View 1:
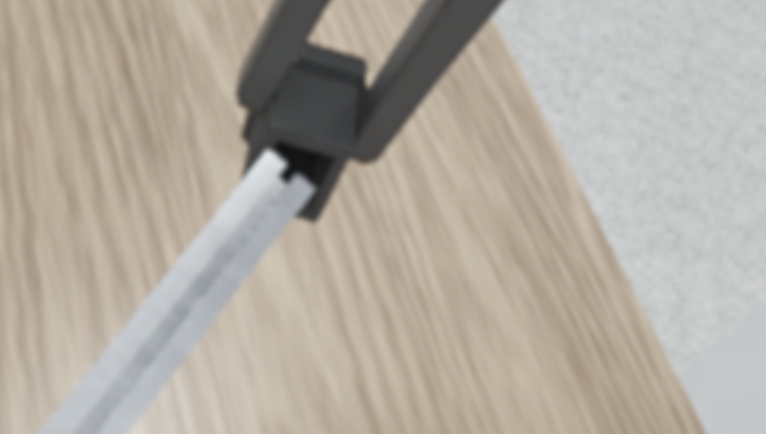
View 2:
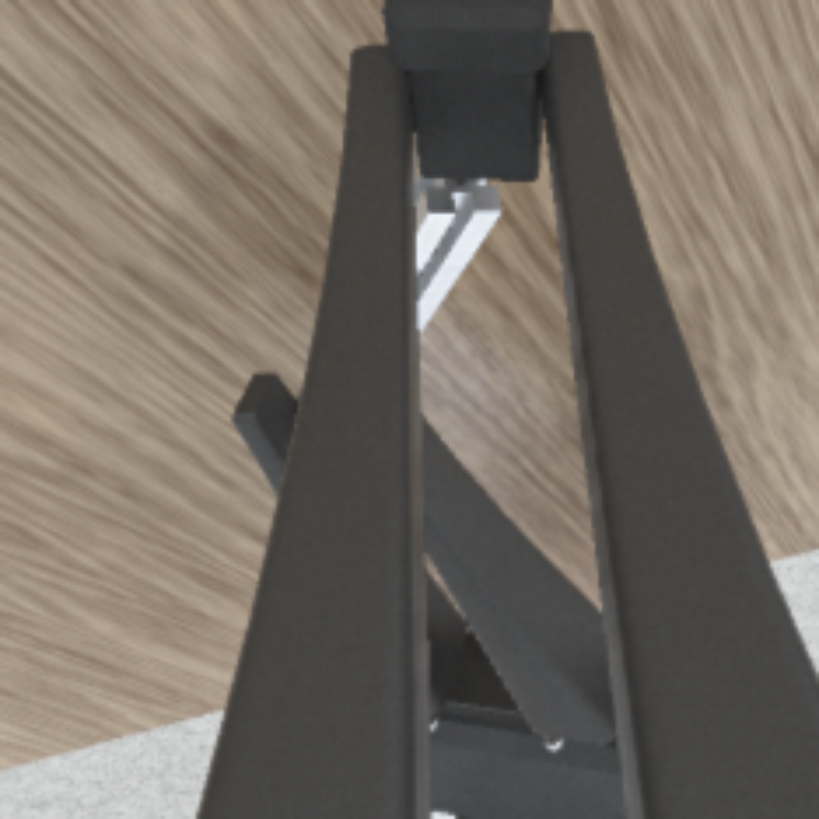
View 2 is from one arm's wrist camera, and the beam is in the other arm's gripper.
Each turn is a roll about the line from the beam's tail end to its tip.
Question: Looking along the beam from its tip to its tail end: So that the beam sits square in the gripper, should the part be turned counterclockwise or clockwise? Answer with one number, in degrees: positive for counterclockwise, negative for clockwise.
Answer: -20.2
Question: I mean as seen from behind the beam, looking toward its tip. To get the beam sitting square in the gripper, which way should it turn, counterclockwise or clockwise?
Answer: counterclockwise
